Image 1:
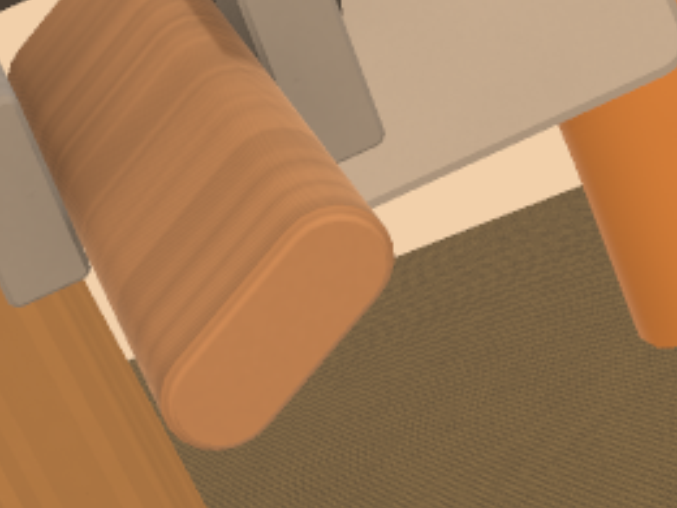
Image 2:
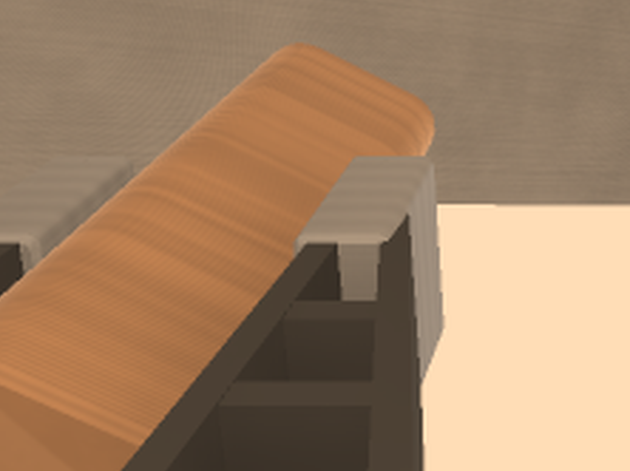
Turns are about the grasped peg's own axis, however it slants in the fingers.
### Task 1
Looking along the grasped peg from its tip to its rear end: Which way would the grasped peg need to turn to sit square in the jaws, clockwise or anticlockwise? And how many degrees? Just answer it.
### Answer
29° clockwise

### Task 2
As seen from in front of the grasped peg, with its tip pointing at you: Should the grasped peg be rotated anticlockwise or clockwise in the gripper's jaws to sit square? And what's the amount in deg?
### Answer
29° clockwise

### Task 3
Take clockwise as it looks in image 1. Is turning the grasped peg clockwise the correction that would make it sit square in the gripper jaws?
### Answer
Yes
